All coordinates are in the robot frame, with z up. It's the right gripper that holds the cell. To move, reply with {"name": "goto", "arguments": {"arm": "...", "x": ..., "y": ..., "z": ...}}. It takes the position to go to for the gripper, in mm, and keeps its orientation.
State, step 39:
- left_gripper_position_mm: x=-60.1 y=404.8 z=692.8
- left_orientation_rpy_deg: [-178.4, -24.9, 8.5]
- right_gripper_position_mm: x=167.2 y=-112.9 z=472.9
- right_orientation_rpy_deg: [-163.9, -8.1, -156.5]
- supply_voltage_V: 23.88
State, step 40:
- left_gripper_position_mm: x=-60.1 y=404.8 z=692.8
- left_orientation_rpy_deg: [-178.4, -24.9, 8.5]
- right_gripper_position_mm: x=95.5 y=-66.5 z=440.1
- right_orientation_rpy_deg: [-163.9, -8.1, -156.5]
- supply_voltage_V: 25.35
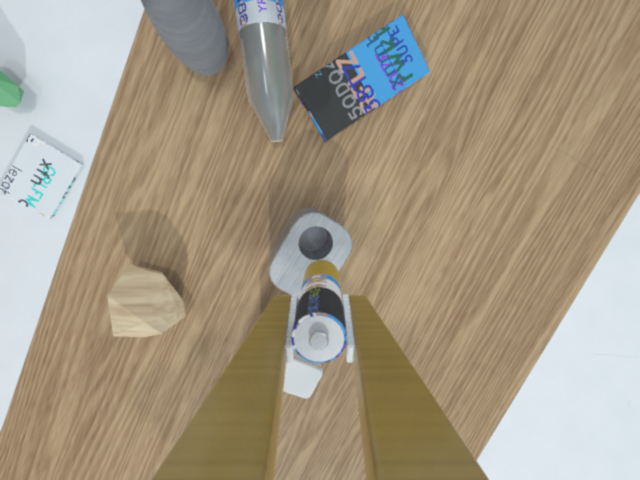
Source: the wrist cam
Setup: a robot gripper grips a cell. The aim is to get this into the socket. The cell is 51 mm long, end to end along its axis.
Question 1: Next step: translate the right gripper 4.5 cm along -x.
{"name": "goto", "arguments": {"arm": "right", "x": 50.5, "y": -66.5, "z": 440.1}}
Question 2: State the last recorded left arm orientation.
[-178.4, -24.9, 8.5]
